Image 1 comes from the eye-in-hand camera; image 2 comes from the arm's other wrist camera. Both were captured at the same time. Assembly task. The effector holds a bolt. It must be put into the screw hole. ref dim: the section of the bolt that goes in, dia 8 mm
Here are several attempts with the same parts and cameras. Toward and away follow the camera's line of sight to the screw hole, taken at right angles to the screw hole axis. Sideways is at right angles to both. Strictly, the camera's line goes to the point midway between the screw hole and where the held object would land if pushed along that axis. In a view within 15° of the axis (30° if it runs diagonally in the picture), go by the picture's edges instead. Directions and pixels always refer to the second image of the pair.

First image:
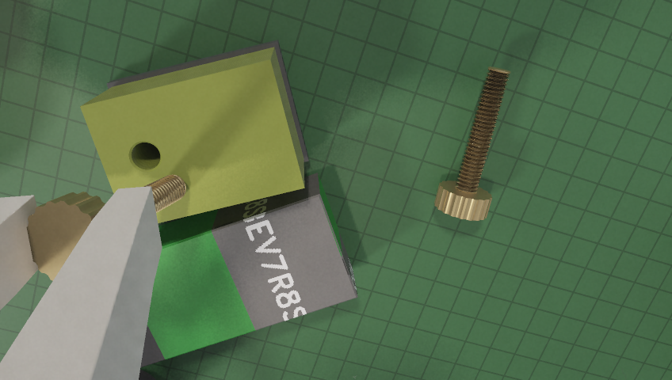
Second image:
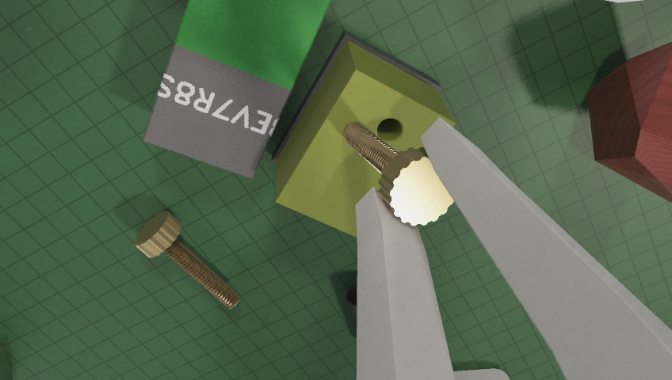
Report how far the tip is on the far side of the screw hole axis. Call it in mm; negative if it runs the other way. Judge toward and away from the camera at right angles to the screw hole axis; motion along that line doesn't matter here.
-3.6

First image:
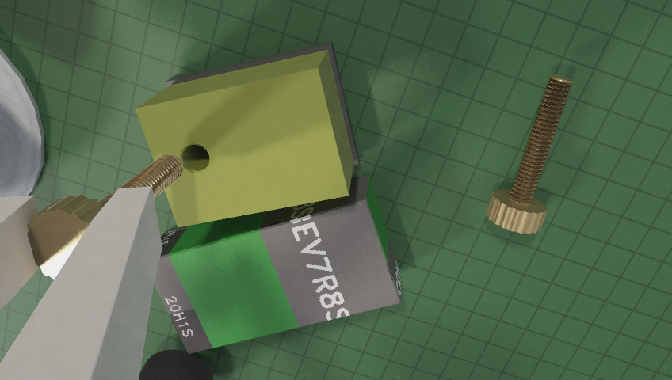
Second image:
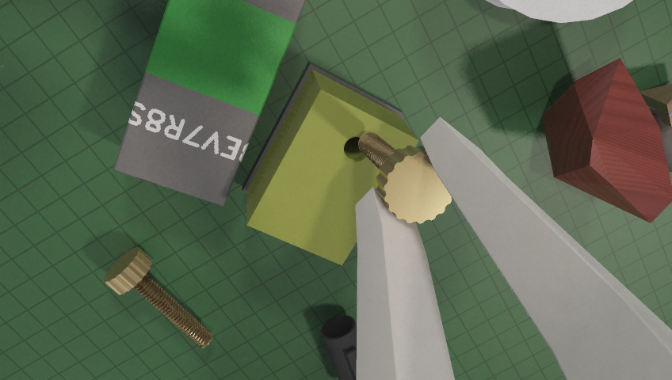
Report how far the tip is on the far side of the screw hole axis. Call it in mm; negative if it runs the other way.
-2.1

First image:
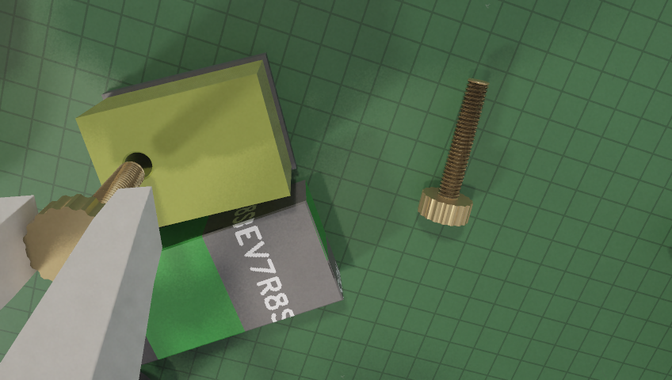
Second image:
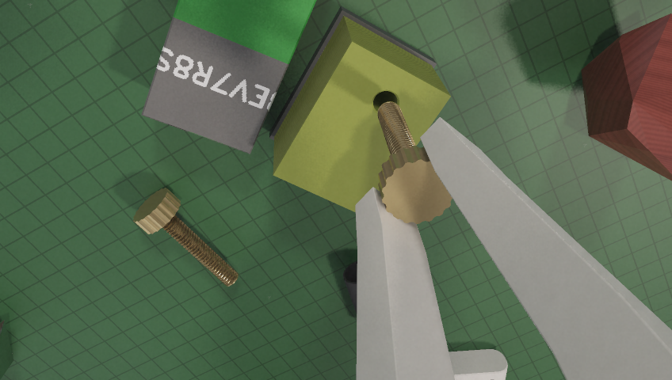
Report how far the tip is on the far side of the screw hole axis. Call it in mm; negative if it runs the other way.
0.0

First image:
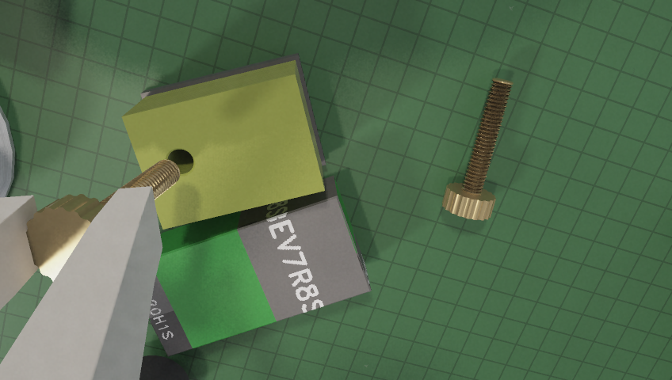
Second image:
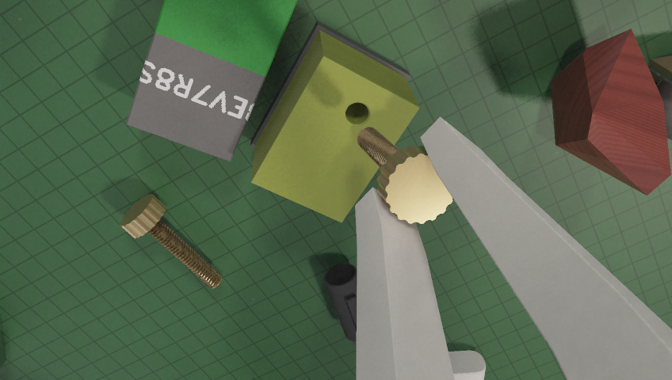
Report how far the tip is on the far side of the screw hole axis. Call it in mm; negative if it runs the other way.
1.8
